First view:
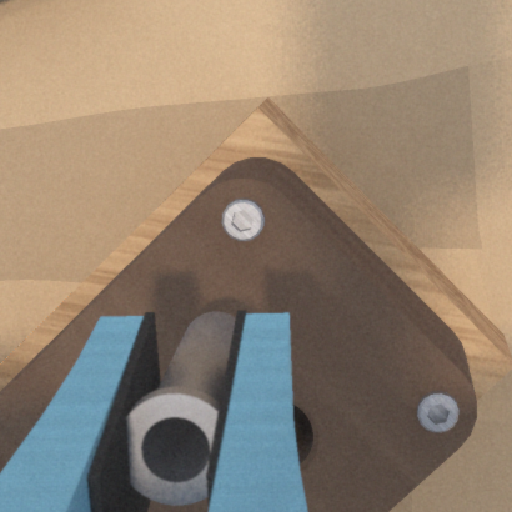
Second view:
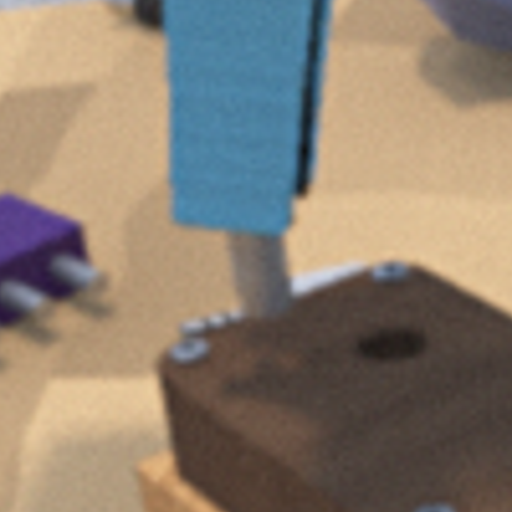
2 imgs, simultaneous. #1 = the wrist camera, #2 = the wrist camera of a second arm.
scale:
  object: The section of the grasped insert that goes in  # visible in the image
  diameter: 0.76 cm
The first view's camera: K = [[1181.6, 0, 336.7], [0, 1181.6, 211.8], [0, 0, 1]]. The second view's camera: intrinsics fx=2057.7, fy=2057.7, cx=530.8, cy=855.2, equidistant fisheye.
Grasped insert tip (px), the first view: (216, 343)
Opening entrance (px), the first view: (274, 438)
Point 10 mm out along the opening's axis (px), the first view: (267, 470)
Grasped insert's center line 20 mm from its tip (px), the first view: (194, 400)
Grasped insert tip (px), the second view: (266, 305)
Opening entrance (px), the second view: (391, 342)
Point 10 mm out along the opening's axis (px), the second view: (383, 278)
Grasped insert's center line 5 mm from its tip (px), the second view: (261, 272)
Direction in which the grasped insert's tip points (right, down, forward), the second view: [0.09, 0.75, 0.65]
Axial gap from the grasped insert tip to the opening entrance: 9.1 mm
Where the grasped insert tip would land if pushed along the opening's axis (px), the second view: (275, 364)
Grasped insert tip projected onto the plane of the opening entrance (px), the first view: (226, 321)
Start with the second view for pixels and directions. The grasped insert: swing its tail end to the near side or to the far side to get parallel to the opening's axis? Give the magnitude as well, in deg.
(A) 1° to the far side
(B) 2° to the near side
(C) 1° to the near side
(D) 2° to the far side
B
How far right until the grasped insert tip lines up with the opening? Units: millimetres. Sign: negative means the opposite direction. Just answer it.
+16.0
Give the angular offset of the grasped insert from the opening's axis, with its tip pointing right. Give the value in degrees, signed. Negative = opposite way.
+1
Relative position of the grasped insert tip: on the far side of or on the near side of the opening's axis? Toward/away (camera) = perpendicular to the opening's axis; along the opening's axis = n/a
Near side
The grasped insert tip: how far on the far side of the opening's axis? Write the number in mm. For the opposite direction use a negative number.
-1.4
